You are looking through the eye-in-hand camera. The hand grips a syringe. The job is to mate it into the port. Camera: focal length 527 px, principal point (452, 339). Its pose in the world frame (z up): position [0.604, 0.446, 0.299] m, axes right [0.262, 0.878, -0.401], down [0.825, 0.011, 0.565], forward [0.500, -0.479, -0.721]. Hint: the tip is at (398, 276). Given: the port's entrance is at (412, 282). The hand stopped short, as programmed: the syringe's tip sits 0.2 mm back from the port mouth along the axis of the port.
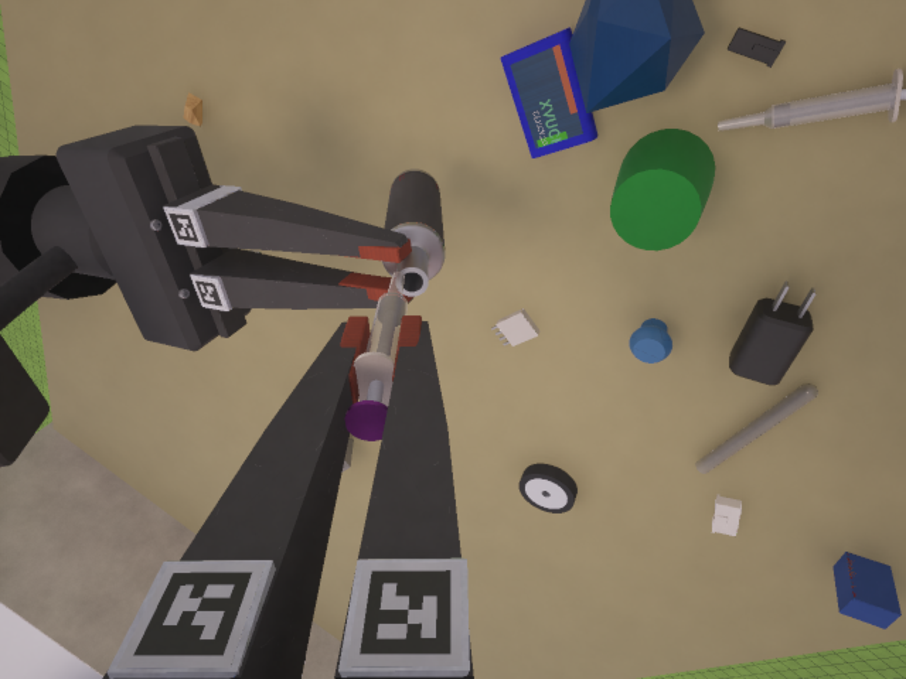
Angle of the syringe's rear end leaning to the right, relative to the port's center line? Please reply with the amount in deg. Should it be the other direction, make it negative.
-2.9

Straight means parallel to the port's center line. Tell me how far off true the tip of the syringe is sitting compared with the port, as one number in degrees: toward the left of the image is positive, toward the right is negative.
-2.9°

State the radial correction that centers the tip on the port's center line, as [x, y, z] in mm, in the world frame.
[3.8, 3.6, -2.0]
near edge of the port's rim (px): (412, 272)
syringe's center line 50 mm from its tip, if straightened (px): (392, 351)

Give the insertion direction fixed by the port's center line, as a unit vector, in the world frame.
[-0.05, -0.45, -0.89]
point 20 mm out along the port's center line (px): (411, 308)
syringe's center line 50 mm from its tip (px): (383, 350)

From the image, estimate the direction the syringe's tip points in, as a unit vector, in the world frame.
[-0.03, -0.41, -0.91]

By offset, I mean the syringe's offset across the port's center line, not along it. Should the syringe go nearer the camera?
No

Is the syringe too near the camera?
Yes
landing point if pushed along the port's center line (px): (398, 276)

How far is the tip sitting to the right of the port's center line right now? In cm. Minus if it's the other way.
-0.53
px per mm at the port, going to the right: 2.6

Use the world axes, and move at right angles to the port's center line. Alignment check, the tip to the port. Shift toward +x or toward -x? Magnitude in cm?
+x, 0.38 cm
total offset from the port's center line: 0.57 cm
